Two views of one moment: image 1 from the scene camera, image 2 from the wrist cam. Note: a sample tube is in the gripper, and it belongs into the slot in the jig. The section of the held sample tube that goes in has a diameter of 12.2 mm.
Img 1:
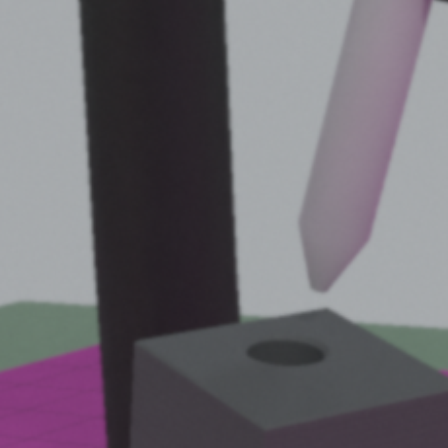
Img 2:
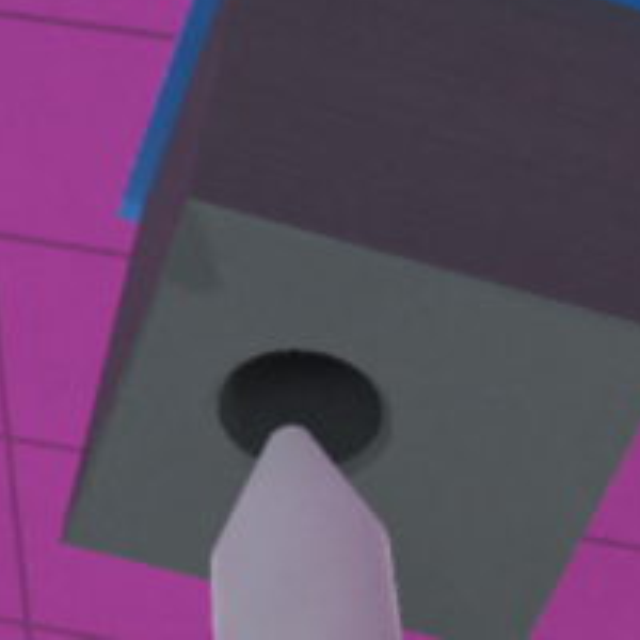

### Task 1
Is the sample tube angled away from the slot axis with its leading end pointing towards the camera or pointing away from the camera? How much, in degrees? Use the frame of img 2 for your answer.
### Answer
Away, 3.2°

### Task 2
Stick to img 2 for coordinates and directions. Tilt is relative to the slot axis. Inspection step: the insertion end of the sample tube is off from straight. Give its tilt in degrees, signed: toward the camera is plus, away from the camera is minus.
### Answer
-3.2°

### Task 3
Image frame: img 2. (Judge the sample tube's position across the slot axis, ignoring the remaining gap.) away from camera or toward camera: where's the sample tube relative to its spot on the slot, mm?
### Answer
toward camera, 7 mm

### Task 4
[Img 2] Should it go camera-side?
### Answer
No.

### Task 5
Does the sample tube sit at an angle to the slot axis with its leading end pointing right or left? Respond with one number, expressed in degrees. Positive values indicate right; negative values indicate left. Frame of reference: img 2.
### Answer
-10.0
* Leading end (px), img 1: (318, 288)
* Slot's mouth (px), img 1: (286, 349)
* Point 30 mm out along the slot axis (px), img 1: (297, 175)
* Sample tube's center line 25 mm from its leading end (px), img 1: (353, 151)
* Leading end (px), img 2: (289, 441)
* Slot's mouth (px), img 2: (298, 419)
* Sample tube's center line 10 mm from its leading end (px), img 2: (299, 548)
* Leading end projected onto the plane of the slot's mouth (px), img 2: (303, 350)
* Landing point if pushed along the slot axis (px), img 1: (315, 339)
